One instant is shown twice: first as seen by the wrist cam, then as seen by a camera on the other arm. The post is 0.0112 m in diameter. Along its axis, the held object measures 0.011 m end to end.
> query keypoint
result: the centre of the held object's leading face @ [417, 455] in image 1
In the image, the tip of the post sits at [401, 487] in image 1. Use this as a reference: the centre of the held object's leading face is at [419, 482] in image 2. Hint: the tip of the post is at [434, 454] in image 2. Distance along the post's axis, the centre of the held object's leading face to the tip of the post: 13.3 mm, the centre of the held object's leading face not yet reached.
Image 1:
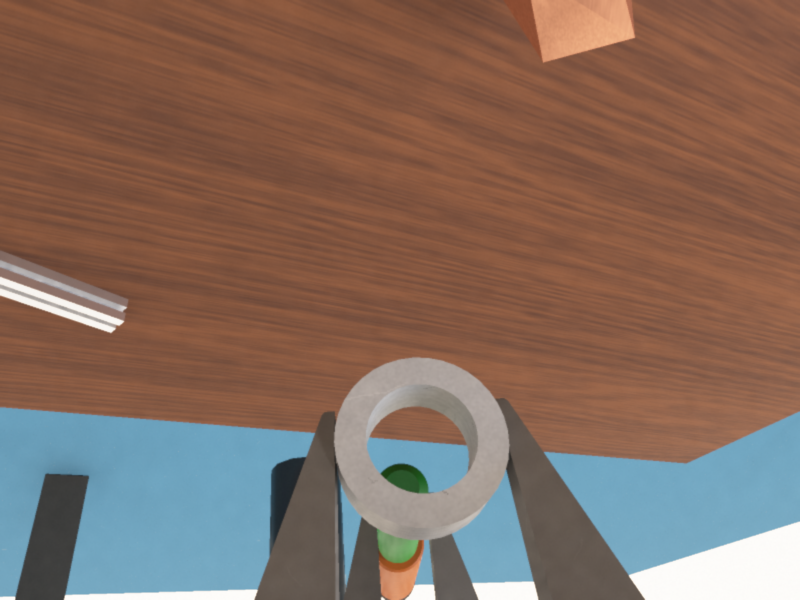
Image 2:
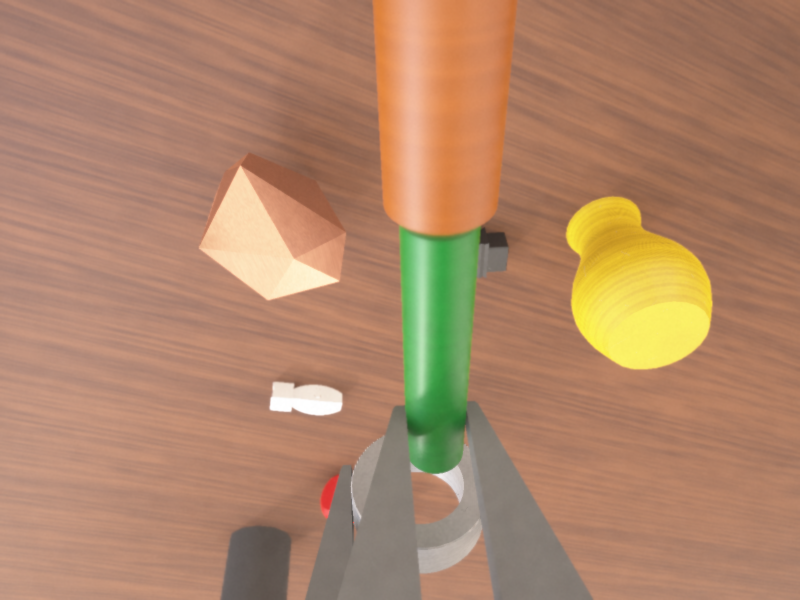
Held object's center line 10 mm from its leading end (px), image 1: [421, 437]
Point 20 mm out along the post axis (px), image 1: [403, 456]
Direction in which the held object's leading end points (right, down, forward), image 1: [-0.05, 0.53, 0.85]
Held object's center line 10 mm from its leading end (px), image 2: [418, 507]
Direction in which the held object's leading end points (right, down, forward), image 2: [0.01, -0.76, -0.65]
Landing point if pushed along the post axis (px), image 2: [419, 446]
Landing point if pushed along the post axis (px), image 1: [414, 475]
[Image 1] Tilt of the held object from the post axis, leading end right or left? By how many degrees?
2° left
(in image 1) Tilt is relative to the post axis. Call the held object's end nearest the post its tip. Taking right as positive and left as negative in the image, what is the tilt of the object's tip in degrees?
-2°
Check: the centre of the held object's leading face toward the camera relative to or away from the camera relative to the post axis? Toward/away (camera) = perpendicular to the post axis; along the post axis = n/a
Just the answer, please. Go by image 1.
Away
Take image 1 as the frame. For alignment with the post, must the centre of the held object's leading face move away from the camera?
No
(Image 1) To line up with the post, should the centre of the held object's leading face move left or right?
Left
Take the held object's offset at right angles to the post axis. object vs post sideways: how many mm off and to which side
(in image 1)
2.4 mm, right
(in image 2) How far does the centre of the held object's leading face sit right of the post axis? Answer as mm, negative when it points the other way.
-3.1
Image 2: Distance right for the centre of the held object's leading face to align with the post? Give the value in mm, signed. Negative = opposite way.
+3.1
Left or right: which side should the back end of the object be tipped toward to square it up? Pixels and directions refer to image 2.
Right
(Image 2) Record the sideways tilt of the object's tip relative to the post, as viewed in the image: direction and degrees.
Right, 2°
